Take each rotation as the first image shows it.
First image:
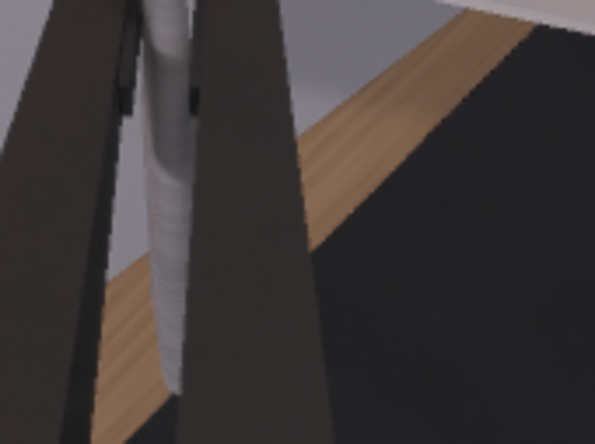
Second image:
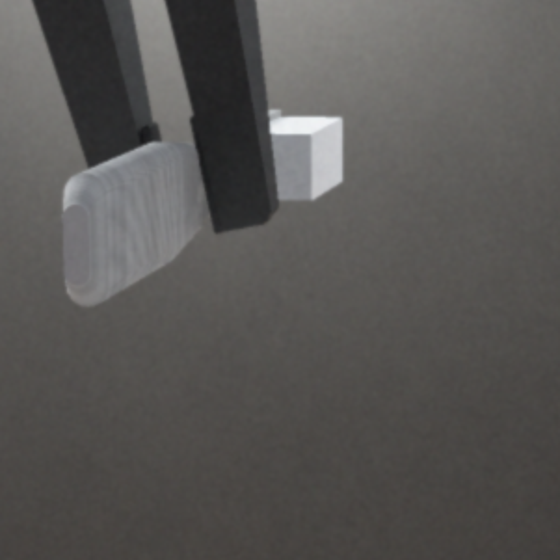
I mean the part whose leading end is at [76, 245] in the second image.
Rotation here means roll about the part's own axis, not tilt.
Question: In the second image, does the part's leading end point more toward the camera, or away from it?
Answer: Toward
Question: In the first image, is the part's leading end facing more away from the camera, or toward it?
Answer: Away
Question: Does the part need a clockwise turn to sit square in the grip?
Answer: Yes
